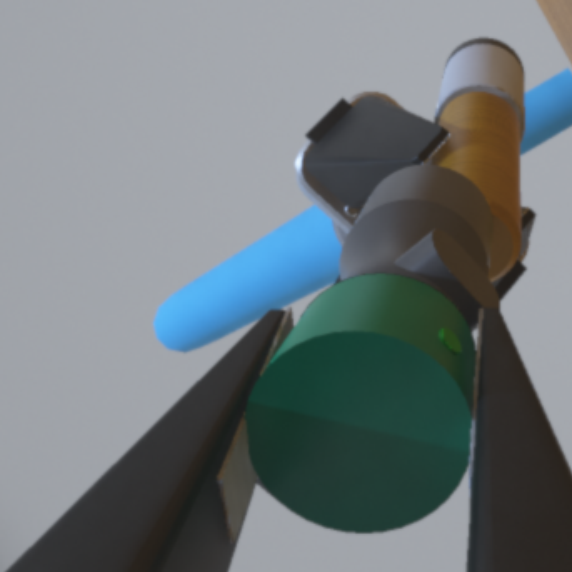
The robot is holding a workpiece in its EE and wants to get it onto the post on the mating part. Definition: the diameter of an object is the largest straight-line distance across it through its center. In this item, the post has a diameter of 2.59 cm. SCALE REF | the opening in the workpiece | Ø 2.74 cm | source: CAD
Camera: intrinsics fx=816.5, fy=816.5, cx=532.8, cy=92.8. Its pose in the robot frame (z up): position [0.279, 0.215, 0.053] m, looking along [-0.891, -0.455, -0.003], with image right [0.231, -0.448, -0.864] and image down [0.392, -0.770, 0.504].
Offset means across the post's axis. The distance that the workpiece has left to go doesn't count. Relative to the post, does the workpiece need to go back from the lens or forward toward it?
Back from the lens, 5.9 mm.

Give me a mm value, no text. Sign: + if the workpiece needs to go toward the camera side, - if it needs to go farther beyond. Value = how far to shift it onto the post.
-5.9

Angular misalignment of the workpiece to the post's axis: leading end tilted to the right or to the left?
right

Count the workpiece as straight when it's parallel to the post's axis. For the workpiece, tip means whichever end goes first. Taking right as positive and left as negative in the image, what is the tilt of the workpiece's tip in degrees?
3°

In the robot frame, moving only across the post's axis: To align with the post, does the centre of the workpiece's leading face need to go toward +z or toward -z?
-z

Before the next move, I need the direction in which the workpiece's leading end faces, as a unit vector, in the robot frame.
[-0.95, -0.28, -0.11]

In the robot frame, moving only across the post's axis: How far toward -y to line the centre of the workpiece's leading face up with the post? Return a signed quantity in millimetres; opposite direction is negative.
+10.7

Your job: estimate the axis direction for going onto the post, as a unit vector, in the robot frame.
[-0.98, -0.12, -0.17]

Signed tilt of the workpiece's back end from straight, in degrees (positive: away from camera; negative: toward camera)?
-9°

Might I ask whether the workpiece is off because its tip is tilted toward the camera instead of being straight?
No

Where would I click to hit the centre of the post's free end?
(468, 246)

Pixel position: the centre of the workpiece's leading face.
(428, 226)

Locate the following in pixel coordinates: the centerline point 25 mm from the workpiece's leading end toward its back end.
(413, 272)

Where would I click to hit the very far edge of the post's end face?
(462, 283)

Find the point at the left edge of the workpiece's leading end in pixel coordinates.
(363, 217)

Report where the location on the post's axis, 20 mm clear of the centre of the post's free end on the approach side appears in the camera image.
(463, 296)

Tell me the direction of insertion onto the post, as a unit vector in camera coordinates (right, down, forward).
[-0.02, -0.38, 0.92]

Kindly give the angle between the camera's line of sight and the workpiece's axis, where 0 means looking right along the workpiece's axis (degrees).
23

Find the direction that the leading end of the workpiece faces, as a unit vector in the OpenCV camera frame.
[0.00, -0.22, 0.98]

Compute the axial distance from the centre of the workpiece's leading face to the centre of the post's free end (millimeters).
2.7

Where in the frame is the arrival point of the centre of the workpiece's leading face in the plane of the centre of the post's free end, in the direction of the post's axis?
(429, 220)
